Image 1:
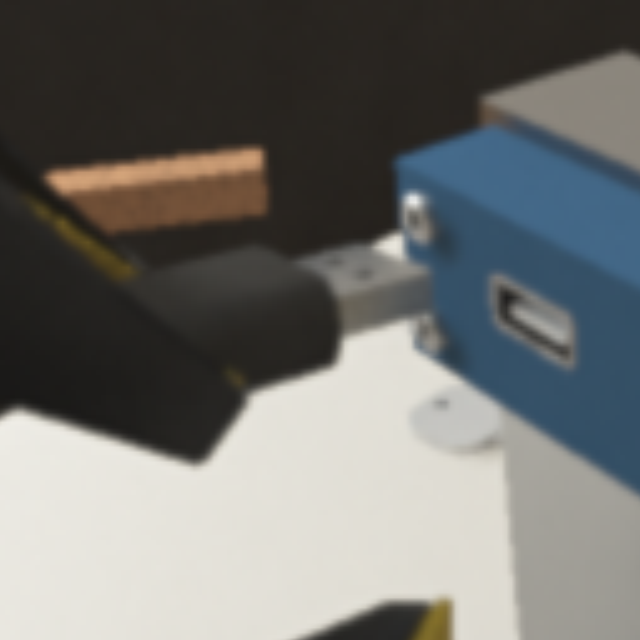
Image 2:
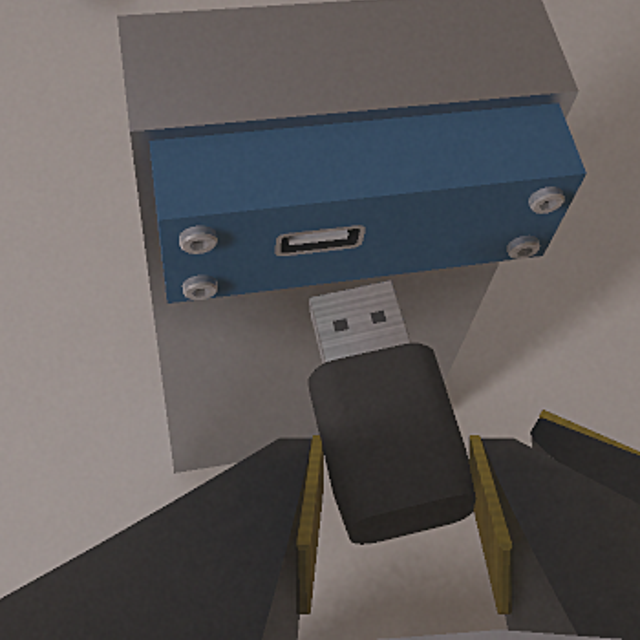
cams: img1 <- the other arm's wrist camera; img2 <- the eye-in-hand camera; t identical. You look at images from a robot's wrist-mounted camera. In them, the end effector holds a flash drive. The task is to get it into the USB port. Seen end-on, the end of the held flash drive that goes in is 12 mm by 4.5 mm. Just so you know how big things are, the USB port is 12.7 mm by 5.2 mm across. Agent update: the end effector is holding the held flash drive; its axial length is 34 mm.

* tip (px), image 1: [398, 277]
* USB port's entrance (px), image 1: [532, 320]
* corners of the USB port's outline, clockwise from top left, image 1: [495, 279], [569, 321], [570, 363], [498, 319]
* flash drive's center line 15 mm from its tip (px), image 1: [269, 312]
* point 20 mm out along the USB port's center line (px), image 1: [380, 388]
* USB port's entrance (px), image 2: [320, 240]
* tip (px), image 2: [350, 296]
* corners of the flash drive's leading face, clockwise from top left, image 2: [308, 296], [391, 278], [391, 296], [310, 314]
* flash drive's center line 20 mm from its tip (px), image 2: [385, 421]
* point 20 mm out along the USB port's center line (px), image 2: [344, 353]
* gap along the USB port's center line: 17 mm
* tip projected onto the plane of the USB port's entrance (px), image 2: [328, 199]
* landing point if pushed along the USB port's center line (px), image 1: [529, 224]
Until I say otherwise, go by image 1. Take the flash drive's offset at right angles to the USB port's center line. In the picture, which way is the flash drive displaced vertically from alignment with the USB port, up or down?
Up
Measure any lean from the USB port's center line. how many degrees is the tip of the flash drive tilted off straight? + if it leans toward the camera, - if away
-5°
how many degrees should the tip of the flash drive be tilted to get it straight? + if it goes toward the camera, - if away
+5°
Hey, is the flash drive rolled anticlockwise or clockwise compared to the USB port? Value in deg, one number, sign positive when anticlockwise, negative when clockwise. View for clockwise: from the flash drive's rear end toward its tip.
7
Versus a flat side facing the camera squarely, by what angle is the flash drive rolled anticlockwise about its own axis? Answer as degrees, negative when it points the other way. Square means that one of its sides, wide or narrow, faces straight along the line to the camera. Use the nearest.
-22
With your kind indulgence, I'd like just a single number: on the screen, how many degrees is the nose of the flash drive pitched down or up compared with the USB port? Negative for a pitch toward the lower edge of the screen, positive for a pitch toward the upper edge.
-5°
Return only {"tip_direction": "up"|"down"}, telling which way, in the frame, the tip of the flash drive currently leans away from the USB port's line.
{"tip_direction": "down"}
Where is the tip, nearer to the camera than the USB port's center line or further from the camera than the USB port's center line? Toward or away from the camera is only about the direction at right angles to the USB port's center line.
nearer
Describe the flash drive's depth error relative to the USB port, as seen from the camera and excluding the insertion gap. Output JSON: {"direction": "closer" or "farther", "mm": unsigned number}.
{"direction": "closer", "mm": 7}
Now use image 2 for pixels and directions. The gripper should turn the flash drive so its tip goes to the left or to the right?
So the tip goes to the right.
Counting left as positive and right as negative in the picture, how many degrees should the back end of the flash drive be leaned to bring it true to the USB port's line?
2°
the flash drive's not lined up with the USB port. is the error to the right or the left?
to the right
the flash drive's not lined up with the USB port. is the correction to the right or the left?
to the left
